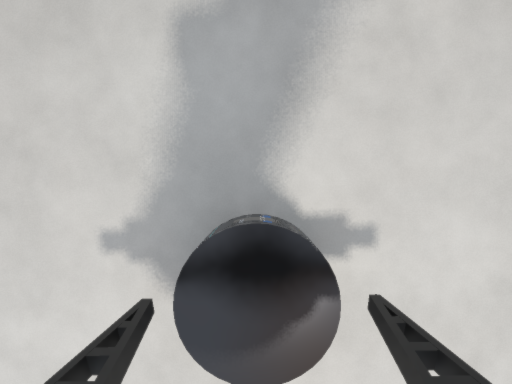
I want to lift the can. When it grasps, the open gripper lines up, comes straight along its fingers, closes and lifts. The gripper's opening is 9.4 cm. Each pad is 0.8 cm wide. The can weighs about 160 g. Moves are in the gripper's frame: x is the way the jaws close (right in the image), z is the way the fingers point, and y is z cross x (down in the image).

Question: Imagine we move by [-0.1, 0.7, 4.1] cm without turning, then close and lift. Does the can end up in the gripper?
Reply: Yes
